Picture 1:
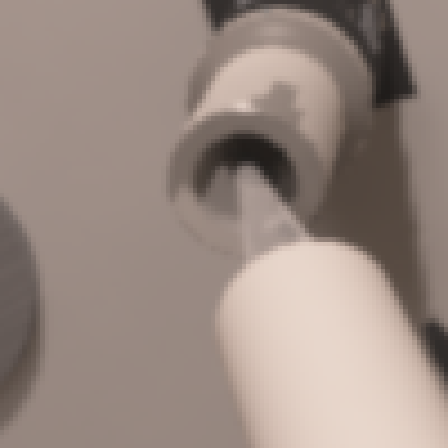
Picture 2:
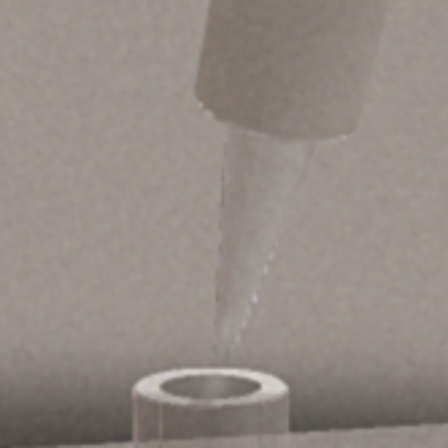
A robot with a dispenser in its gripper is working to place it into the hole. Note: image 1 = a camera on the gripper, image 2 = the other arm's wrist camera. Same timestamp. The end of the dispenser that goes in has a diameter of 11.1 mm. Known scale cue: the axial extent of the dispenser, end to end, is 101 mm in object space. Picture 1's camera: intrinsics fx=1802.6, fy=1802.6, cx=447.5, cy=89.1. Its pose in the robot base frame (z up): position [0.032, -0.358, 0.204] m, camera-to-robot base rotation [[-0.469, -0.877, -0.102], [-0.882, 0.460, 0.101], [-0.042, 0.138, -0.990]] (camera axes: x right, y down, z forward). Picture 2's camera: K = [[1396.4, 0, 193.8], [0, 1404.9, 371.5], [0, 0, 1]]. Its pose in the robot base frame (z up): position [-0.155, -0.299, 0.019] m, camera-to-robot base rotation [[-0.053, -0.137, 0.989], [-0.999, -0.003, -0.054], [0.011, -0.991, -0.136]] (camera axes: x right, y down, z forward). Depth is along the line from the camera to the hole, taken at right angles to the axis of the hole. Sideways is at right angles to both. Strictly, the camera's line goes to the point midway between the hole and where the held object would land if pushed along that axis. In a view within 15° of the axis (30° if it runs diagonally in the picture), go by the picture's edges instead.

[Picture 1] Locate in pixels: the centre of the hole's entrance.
(245, 183)
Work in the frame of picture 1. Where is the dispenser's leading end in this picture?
(246, 173)
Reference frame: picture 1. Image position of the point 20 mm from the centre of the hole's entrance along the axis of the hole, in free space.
(223, 236)
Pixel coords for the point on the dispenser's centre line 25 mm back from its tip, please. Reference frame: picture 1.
(290, 281)
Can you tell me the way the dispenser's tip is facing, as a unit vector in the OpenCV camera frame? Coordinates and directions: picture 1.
[-0.28, -0.42, 0.87]
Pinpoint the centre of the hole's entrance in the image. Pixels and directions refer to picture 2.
(210, 386)
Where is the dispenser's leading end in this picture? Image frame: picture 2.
(221, 358)
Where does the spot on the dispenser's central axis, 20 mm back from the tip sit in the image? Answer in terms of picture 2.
(253, 210)
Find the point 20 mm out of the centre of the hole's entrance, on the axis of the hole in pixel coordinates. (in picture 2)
(210, 220)
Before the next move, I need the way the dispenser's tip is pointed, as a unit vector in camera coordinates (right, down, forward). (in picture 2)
[-0.17, 0.84, 0.52]
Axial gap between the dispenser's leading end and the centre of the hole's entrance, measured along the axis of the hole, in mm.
3.0 mm
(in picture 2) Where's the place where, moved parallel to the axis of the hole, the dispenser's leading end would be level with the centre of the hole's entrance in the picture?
(221, 382)
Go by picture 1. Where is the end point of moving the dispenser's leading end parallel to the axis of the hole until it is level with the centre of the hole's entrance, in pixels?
(249, 166)
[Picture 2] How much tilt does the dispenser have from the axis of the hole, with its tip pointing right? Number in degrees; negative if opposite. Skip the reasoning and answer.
-10
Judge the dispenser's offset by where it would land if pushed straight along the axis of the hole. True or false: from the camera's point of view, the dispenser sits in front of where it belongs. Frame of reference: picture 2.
False
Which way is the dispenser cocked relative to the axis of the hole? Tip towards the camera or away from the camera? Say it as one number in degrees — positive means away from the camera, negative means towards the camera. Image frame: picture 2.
18
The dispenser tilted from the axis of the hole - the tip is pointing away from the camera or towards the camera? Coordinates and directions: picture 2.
Away
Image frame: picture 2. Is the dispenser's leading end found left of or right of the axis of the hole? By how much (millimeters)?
1.4 mm right
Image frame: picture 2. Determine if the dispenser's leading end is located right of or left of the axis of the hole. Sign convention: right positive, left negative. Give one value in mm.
1.4
